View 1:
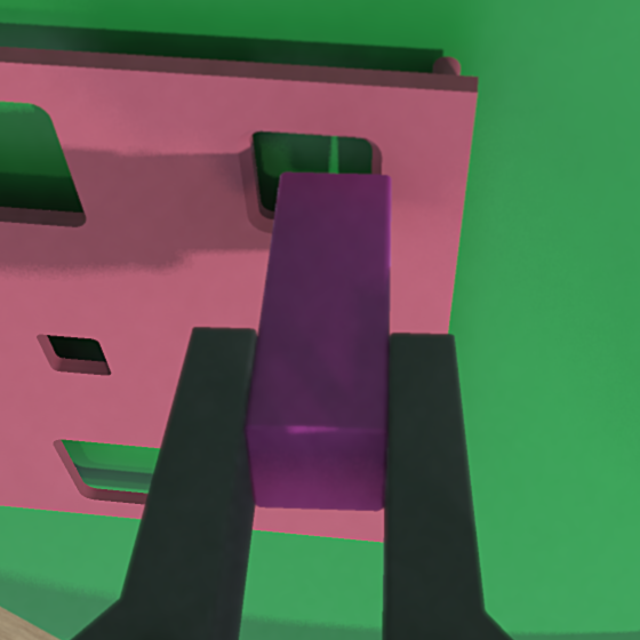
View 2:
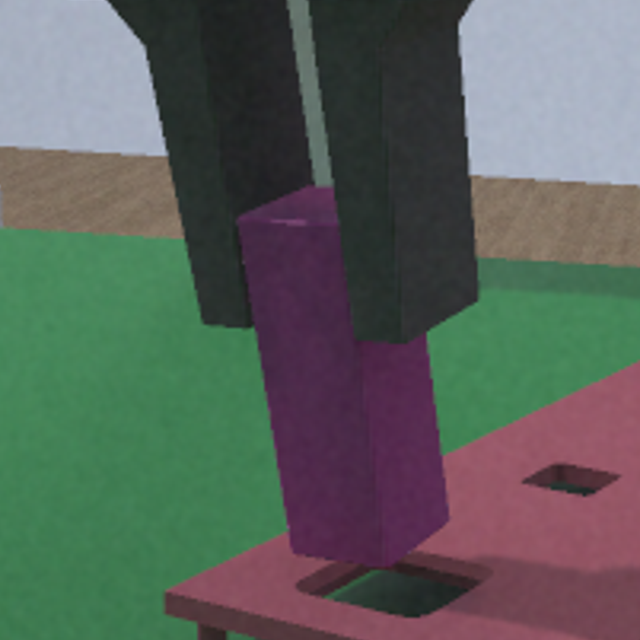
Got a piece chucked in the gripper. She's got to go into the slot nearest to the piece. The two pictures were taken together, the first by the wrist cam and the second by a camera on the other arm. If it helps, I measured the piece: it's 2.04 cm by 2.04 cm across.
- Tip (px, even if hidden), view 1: (336, 216)
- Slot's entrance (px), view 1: (311, 188)
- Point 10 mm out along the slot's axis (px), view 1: (304, 225)
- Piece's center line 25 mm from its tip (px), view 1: (329, 307)
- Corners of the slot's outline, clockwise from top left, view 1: (246, 137), (371, 145), (370, 234), (258, 225)
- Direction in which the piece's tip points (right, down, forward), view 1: [0.03, -0.76, 0.65]
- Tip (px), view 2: (372, 537)
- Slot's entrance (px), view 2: (396, 579)
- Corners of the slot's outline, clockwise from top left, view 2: (300, 587), (377, 546), (488, 571), (416, 615)
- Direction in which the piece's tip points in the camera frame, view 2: [0.06, 0.93, 0.36]
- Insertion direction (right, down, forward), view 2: [-0.06, 0.96, 0.28]
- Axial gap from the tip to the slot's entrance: 6.2 mm
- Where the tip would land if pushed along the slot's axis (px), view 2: (372, 571)
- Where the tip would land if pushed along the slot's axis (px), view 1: (340, 193)
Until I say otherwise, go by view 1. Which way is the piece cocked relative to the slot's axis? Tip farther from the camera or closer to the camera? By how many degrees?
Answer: 8 degrees farther
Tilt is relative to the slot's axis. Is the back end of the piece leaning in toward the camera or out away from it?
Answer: toward
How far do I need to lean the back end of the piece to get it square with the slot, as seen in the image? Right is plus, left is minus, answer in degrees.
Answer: -3°
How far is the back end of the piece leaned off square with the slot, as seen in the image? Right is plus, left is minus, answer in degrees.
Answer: 3°
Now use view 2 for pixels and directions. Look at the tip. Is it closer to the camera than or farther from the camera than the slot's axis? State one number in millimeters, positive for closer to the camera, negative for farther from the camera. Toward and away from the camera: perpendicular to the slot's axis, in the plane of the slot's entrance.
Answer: -3.8
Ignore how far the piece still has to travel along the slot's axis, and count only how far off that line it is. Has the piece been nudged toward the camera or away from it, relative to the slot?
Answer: Away from it
